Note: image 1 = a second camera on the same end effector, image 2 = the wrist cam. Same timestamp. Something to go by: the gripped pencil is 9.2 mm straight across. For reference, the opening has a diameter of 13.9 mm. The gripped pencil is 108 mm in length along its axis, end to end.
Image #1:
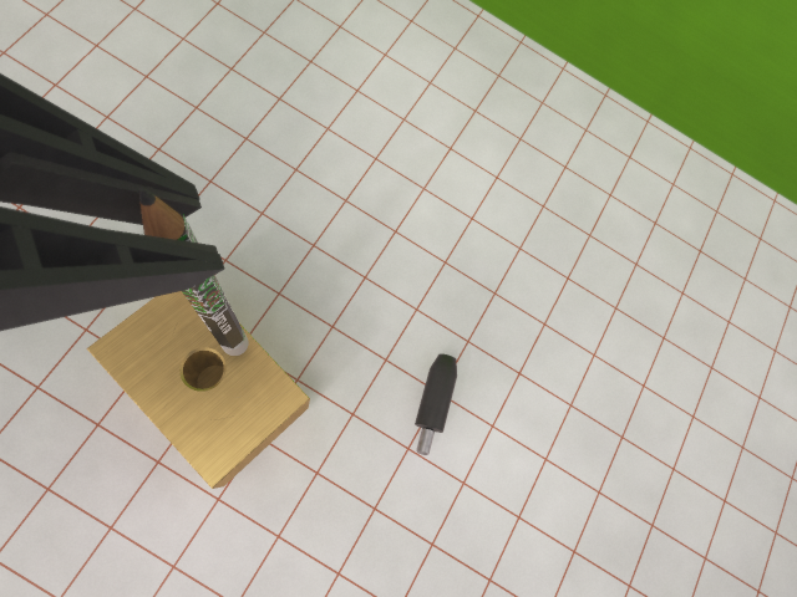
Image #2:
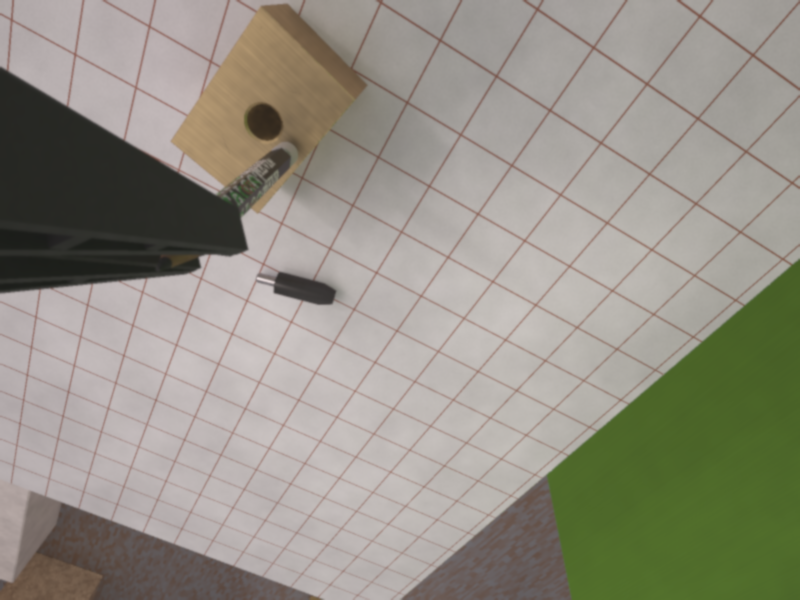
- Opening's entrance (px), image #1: x=203, y=369
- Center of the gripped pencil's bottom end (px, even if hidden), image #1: x=235, y=344
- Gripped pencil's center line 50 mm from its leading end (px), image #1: x=207, y=297
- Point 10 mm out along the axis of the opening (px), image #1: x=198, y=364
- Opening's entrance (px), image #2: x=263, y=123
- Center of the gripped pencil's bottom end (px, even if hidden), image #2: x=287, y=153
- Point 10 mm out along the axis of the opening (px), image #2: x=255, y=129
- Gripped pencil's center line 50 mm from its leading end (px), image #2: x=247, y=189
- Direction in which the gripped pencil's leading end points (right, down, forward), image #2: [0.05, -0.49, 0.87]
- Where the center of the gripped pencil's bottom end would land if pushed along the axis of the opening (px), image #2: x=289, y=151
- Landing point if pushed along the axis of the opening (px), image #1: x=236, y=346
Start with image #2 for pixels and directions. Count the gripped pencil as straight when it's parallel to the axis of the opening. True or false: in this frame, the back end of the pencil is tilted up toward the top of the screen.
True
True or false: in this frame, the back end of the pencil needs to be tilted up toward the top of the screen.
False
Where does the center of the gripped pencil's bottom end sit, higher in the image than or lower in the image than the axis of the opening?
Lower
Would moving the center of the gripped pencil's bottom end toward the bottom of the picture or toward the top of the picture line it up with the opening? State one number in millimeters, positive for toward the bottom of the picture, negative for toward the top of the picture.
-11
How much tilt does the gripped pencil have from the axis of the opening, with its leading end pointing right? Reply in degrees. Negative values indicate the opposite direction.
-2
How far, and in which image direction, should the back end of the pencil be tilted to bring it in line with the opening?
2° to the left
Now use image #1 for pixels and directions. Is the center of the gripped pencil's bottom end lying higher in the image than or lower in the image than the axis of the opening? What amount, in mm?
Higher, 9 mm
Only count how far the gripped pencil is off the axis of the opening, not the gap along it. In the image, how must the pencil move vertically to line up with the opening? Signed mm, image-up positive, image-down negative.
-9 mm
